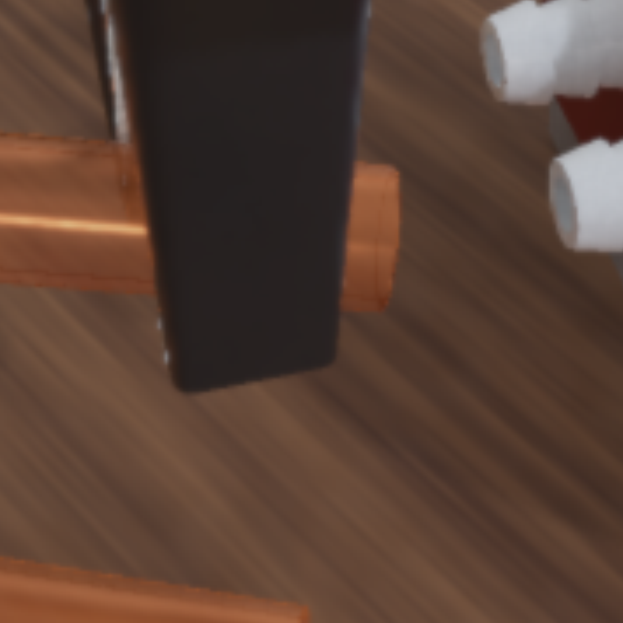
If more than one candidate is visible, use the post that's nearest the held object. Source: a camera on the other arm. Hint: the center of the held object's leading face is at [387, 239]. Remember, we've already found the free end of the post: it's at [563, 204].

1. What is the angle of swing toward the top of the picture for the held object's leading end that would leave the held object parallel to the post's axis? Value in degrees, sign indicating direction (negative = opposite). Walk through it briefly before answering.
Leading end at [387, 239]
30 mm back along its center line: [97, 215]
If it were straight, that would be at [102, 294]
The difference has a component of 78.1 px toward the top of the picture
At about 9.85 px/mm, that's 78.1 / 9.85 = 7.9 mm
Its tail end leans asin(7.9 / 30) = 15° that way, so its leading end points toward the bottom of the picture
So: 15
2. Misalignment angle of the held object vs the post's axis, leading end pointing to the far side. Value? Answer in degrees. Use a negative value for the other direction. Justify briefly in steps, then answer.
If it were straight, the held object would be seen about 79° from end-on
It's seen about 81° from end-on
Its tail end leans 81 - 79 = 2° to the far side, so its leading end points to the near side
So: -2
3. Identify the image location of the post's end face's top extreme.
[554, 160]
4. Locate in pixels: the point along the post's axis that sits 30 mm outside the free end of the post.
[286, 257]
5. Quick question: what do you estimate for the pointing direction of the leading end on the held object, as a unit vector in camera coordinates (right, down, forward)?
[0.99, 0.08, 0.14]
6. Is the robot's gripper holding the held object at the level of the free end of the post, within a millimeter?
No
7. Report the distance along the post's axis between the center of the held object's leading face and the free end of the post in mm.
19.3 mm
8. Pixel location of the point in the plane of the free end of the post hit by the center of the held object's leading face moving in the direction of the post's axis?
[563, 205]
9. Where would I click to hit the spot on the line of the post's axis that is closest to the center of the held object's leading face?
[387, 238]
